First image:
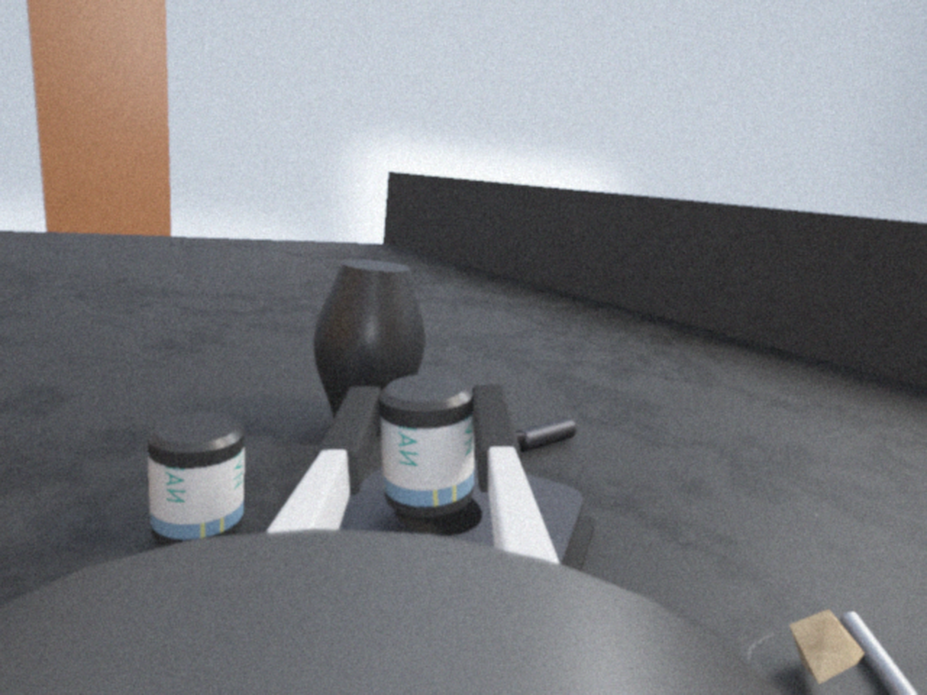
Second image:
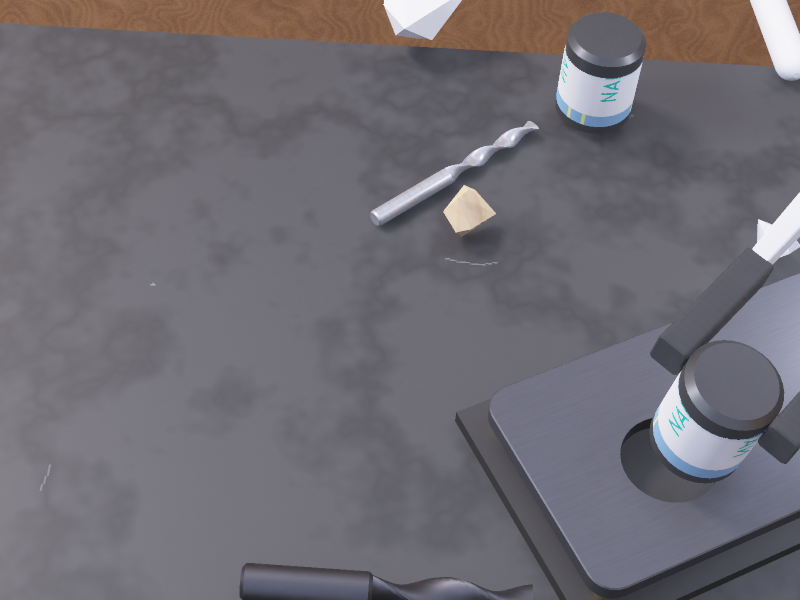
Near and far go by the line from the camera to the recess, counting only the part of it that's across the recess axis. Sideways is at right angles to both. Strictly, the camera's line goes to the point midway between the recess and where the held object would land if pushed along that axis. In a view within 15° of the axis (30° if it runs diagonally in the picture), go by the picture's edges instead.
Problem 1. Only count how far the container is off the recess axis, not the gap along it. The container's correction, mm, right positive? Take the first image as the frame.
3 mm
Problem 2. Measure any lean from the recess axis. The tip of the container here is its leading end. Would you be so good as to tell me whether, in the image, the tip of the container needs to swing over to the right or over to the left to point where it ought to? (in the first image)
It needs to swing 7° over to the left.
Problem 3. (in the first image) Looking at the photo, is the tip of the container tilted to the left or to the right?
To the right.
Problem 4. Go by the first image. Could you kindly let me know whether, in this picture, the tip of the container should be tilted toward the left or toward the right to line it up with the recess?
The tip should be tilted toward the left.
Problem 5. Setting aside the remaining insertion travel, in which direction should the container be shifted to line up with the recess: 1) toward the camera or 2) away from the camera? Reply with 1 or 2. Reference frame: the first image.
2
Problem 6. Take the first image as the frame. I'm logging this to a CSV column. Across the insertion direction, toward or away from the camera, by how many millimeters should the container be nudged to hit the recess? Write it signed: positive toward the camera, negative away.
-5
